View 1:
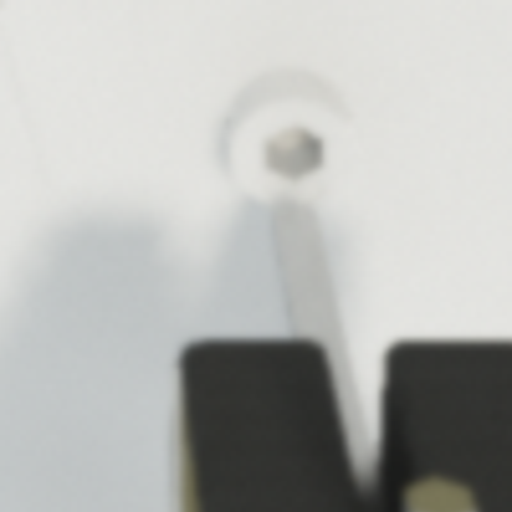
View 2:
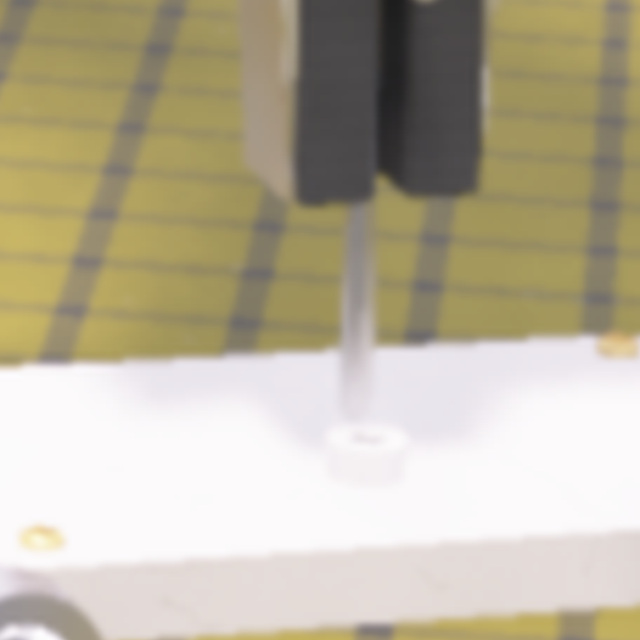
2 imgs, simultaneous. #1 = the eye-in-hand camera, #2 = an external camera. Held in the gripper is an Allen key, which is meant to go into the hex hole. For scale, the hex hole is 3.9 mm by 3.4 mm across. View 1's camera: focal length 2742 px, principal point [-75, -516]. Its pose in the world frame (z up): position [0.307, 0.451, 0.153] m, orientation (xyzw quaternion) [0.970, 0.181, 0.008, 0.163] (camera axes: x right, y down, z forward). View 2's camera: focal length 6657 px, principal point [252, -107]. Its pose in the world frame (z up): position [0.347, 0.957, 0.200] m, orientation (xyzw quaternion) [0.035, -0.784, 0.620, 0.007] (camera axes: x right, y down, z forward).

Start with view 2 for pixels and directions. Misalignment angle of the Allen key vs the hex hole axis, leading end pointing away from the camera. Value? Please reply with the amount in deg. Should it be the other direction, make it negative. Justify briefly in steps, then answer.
If it were straight, the Allen key would be seen about 72° from end-on
It's seen about 71° from end-on
Its tail end leans 72 - 71 = 1° nearer to the camera, so its leading end points further from the camera
=> +1
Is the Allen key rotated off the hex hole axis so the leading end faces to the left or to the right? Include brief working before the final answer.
Leading end at [355, 413]
10 mm back along its center line: [357, 310]
If it were straight, that would be at [361, 310]
The difference has a component of 3.7 px to the left
At about 10.87 px/mm, that's 3.7 / 10.87 = 0.3 mm
Its tail end leans asin(0.3 / 10) = 2° that way, so its leading end points to the right
=> Right
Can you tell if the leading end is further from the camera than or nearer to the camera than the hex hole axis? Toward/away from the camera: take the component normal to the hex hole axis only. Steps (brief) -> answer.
View 2: leading end at [355, 413], hex hole at [367, 438]
View 1: leading end at [292, 218], hex hole at [293, 154]
Let g be the gap along the axis, d the offset away from view 2's camera, and s the offset to the right in view 2
s ≈ -1.2 mm
In view 2 it looks 2.2 mm out along the axis: 0.95 g + 0.31 d = 2.2
In view 1 it looks 3.6 mm out along the axis: 0.54 g + 0.73 d - 0.42 s = 3.6
Solving: g = 1.2 mm, d = 3.3 mm
=> Further
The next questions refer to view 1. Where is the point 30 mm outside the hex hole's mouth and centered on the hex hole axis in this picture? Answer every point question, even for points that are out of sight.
[344, 494]
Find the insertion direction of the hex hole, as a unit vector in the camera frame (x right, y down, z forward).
[0.04, -0.32, 0.95]
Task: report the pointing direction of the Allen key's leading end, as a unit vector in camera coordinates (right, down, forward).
[0.00, -0.31, 0.95]
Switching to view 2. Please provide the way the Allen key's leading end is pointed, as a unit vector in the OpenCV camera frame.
[-0.02, 0.97, 0.25]
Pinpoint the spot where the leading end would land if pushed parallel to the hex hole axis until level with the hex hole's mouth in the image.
[354, 426]
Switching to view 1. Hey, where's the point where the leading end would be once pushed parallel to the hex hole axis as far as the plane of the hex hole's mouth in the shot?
[291, 206]
